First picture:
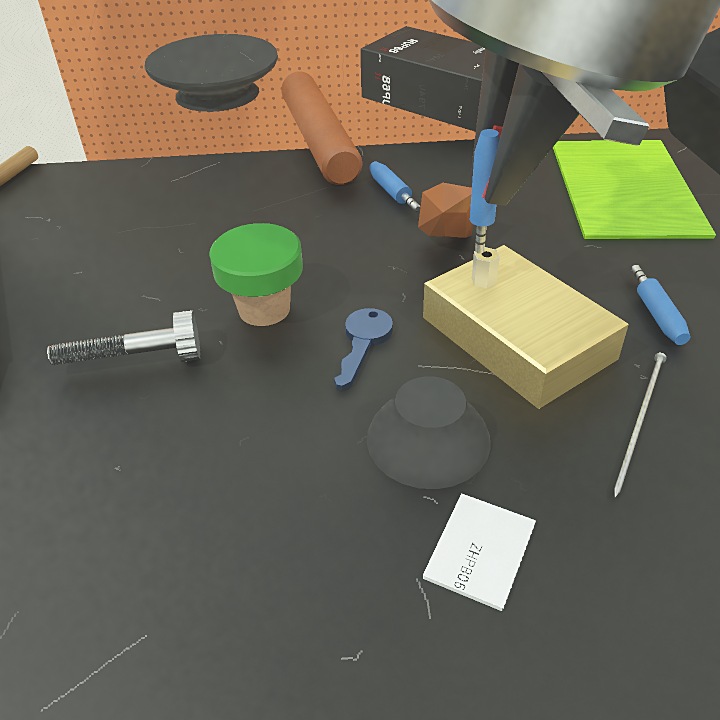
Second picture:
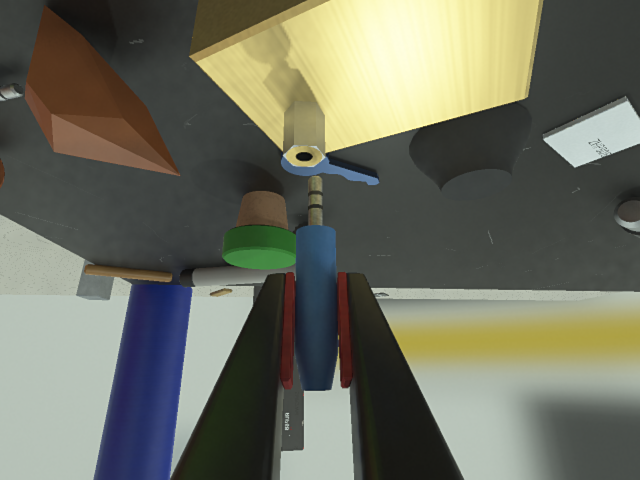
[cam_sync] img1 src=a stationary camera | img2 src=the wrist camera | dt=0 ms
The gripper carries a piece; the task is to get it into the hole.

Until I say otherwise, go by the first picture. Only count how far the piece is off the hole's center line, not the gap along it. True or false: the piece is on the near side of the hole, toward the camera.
True
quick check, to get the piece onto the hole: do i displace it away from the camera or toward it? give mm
away from the camera, 3.8 mm
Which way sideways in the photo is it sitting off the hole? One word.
left
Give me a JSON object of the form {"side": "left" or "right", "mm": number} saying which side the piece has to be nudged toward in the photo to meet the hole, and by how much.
{"side": "right", "mm": 2.8}
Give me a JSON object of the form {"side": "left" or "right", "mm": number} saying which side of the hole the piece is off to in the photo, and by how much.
{"side": "left", "mm": 2.8}
